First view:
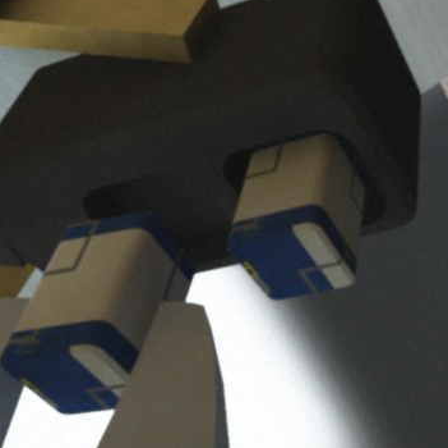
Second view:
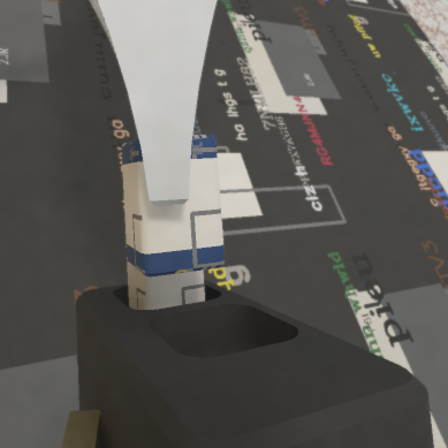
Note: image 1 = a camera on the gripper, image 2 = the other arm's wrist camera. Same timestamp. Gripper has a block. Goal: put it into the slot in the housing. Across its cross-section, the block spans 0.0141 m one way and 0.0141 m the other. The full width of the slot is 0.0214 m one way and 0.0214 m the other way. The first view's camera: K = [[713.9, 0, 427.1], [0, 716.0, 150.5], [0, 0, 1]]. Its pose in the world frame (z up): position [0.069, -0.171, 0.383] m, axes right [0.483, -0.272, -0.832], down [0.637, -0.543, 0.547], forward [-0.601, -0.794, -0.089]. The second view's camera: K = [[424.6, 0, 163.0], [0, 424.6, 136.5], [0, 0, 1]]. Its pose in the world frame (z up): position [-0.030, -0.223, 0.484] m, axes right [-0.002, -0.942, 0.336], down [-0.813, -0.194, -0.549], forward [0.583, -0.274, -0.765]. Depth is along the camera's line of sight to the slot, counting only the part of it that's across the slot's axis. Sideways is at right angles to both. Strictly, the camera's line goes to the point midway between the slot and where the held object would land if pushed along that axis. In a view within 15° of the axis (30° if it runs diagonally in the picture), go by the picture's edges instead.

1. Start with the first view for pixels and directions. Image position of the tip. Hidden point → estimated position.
(135, 247)
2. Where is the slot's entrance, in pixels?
(165, 224)
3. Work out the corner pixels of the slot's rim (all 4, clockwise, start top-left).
(68, 196), (185, 164), (255, 251), (148, 275)
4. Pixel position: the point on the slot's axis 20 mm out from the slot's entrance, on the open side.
(125, 331)
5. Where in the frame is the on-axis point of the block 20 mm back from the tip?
(82, 372)
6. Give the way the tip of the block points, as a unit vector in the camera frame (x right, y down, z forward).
[0.03, -0.68, 0.74]
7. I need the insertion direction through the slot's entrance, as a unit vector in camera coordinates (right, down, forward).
[0.02, -0.68, 0.73]
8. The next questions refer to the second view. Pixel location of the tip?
(173, 264)
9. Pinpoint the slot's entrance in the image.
(219, 326)
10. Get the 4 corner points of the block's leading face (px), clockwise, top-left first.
(129, 262), (195, 254), (223, 267), (147, 277)
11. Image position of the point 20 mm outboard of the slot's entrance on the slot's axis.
(211, 207)
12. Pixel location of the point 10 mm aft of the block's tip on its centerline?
(170, 206)
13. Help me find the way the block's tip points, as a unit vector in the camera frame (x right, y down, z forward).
[0.06, 0.99, -0.09]
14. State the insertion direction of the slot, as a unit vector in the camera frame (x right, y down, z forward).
[0.06, 0.99, -0.10]
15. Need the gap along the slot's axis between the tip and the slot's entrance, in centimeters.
1.06 cm
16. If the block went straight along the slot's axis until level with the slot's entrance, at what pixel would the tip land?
(177, 328)
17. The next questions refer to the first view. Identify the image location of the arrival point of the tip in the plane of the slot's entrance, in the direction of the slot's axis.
(156, 193)
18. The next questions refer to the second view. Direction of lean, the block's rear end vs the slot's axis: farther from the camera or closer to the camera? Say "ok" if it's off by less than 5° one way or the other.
ok
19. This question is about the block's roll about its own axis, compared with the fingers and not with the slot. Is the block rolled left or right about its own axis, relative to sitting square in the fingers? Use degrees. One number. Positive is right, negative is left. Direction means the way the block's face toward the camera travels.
+17
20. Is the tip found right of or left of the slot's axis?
left
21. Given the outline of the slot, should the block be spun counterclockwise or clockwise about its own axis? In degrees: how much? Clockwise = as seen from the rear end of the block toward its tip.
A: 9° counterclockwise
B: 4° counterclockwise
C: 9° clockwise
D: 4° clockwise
B
